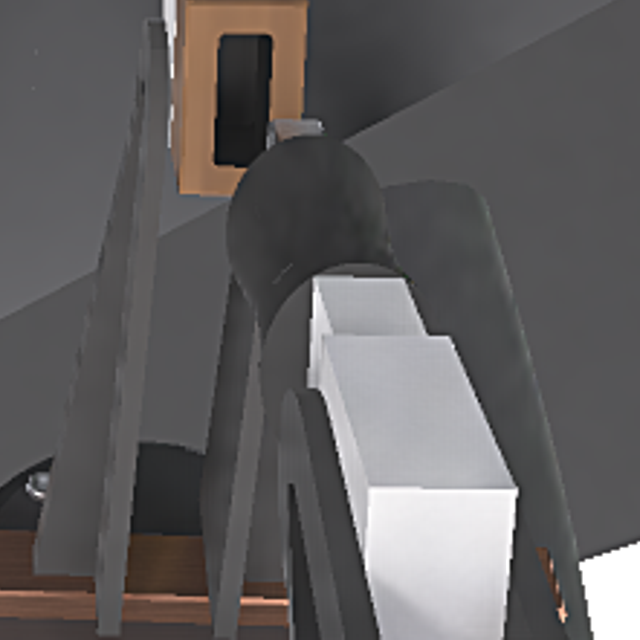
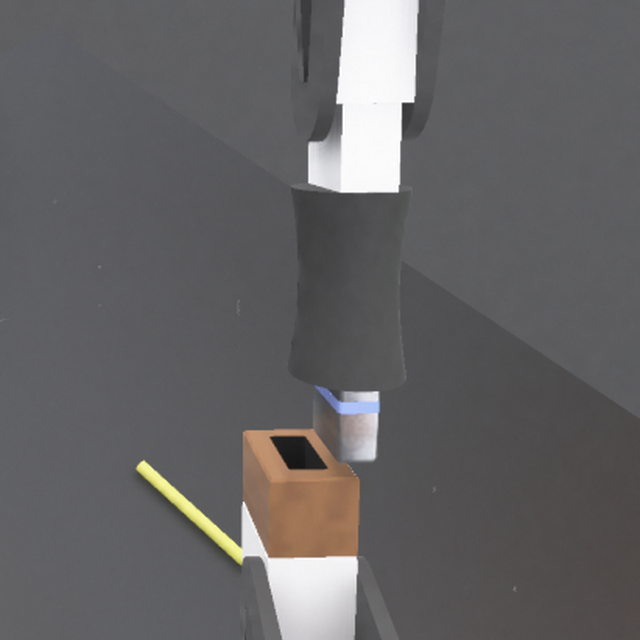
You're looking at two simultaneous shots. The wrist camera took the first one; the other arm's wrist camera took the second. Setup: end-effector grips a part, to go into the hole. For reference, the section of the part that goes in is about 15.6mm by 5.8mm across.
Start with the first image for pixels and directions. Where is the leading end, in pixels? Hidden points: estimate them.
(290, 182)

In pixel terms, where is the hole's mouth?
(243, 101)

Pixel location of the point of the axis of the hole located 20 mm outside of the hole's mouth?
(267, 180)

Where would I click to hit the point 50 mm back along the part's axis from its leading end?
(377, 447)

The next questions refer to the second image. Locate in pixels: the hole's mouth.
(297, 452)

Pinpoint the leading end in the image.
(343, 445)

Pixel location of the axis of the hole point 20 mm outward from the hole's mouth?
(299, 327)

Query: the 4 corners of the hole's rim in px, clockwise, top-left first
(268, 436), (304, 435), (329, 469), (289, 470)

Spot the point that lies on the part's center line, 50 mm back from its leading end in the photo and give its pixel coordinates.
(352, 104)

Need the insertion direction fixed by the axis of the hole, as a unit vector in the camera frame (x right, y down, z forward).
[0.01, 0.99, 0.16]

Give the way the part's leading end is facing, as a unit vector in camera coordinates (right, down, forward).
[0.01, 0.99, 0.16]

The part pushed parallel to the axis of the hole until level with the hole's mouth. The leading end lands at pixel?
(342, 469)

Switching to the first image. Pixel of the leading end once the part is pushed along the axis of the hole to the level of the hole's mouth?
(285, 167)

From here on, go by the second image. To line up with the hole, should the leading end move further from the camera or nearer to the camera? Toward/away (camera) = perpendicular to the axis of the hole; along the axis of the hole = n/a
further

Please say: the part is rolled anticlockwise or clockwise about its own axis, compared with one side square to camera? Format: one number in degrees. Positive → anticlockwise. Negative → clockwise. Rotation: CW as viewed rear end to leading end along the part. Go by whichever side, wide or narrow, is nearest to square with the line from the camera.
+15.6

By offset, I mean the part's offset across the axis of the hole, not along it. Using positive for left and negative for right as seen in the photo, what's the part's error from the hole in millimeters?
-7 mm

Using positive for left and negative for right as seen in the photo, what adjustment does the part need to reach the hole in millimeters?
+7 mm

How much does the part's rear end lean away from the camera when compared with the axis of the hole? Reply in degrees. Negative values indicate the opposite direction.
0.0

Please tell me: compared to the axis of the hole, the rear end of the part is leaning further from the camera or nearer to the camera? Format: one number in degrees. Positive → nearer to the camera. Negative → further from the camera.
0.0
